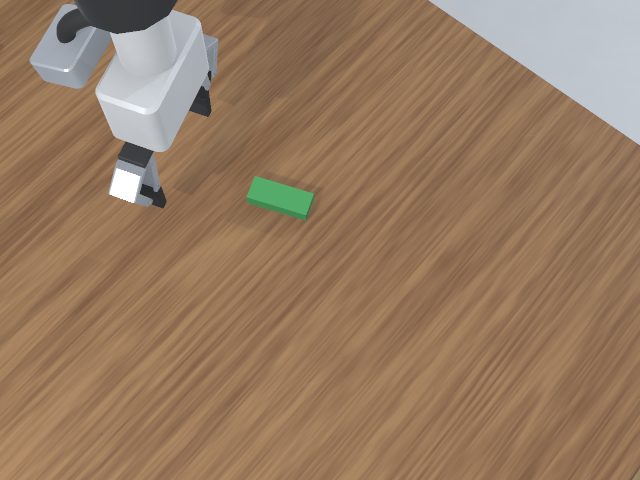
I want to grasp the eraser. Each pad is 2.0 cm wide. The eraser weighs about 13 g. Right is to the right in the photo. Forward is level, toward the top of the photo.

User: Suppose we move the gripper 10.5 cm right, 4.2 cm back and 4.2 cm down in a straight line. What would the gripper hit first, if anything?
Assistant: The table
